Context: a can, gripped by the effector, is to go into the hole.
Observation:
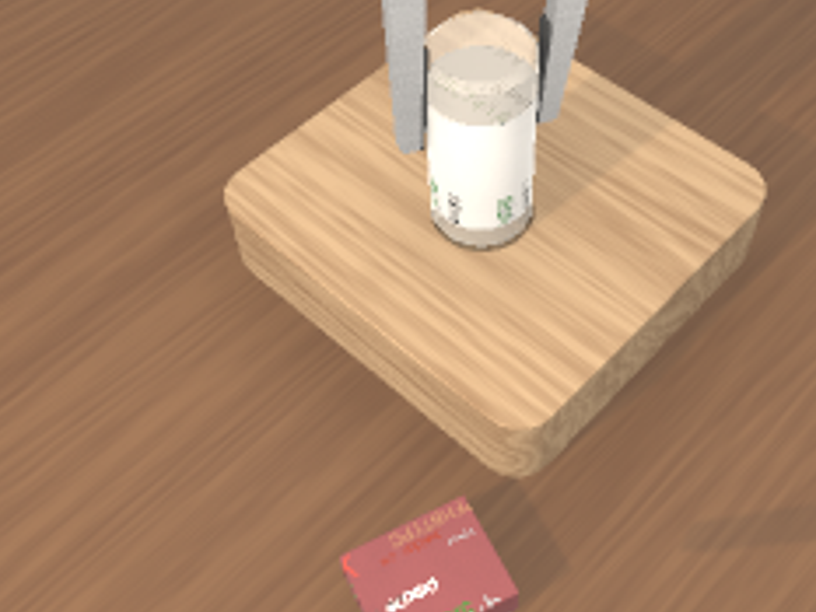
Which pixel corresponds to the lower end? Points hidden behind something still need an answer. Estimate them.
[481, 210]
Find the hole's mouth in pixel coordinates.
[482, 210]
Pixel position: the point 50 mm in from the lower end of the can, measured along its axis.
[480, 86]
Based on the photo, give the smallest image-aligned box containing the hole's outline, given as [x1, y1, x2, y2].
[431, 172, 533, 251]
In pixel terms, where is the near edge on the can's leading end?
[481, 244]
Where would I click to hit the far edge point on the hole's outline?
[482, 172]
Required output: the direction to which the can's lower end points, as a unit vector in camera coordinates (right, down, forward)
[0.01, 0.57, 0.82]
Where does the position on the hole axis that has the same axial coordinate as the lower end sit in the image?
[482, 210]
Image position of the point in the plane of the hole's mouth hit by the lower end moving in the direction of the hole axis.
[481, 211]
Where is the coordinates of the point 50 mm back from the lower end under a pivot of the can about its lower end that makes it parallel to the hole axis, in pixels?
[481, 86]
